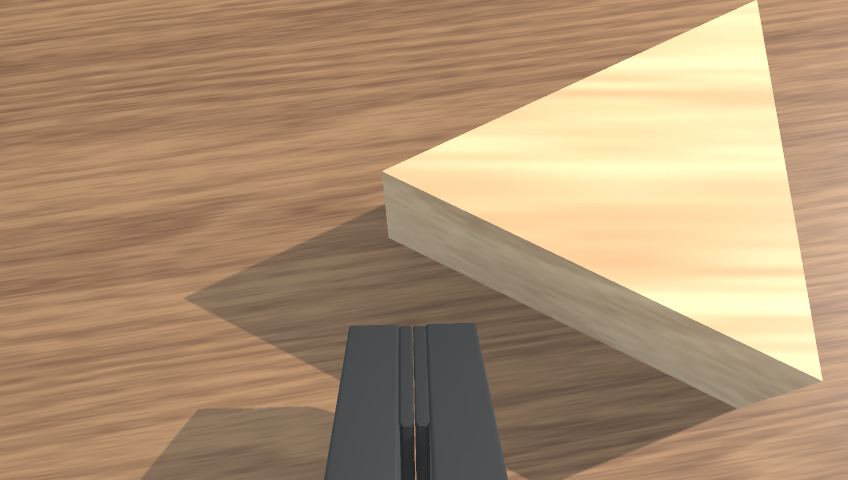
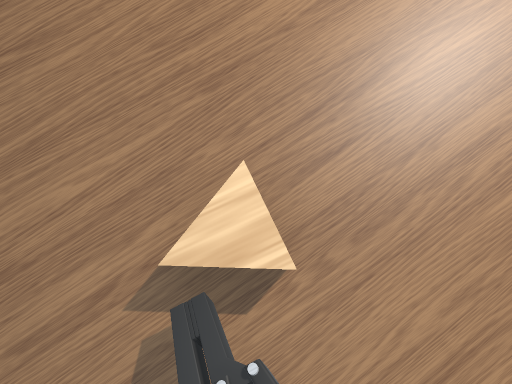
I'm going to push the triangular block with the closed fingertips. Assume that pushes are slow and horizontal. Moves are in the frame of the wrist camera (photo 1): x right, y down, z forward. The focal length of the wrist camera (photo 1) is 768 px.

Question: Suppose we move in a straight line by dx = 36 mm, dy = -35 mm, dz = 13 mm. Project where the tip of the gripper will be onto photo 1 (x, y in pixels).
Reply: [611, 156]

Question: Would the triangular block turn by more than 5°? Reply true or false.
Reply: true

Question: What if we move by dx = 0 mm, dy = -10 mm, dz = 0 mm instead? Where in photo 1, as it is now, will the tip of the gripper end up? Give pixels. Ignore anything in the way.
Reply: [413, 296]

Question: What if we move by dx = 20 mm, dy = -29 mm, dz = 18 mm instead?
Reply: [518, 191]

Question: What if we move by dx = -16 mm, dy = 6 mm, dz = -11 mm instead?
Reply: [311, 408]
